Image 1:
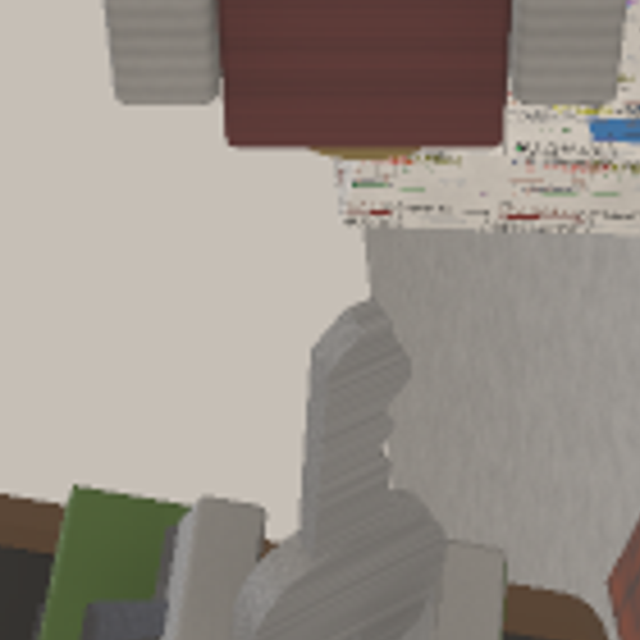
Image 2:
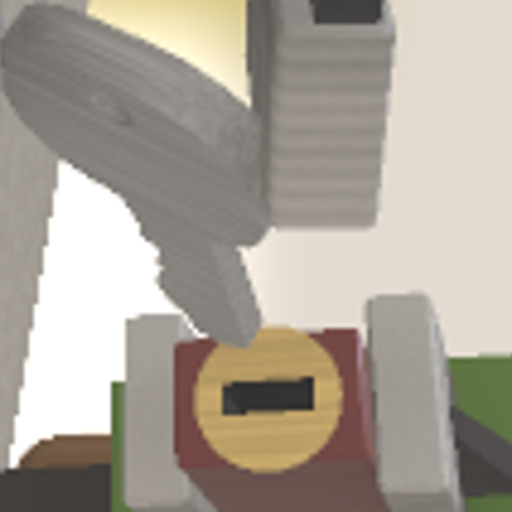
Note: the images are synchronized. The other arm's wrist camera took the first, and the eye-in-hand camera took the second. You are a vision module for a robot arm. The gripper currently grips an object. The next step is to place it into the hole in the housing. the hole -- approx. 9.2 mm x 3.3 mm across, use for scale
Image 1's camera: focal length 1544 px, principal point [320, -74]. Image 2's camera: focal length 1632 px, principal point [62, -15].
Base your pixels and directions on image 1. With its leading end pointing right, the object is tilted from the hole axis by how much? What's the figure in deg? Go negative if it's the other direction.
4
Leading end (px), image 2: [217, 324]
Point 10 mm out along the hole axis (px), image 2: [247, 364]
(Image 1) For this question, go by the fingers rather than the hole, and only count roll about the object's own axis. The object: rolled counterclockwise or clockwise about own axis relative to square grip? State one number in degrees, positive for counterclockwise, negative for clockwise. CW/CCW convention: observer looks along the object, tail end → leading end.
-32
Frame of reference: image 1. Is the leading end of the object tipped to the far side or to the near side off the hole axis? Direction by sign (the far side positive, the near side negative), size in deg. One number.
-1
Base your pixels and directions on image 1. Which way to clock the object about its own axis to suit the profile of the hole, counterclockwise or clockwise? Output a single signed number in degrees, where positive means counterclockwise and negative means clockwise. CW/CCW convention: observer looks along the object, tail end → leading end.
32
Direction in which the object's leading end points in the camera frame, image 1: [0.05, -0.83, -0.56]
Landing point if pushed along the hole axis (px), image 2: [264, 400]
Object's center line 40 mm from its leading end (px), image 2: [132, 112]
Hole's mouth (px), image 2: [267, 396]
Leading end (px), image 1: [368, 314]
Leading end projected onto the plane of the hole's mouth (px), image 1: [368, 94]
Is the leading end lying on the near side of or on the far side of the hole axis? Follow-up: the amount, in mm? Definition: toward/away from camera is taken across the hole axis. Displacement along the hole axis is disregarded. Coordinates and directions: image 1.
Near side, 0.3 mm
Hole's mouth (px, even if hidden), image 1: [364, 91]
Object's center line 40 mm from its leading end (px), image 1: [339, 609]
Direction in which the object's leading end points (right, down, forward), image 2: [0.22, 0.53, 0.82]
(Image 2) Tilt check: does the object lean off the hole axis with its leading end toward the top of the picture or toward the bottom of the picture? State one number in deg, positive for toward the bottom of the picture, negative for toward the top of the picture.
1
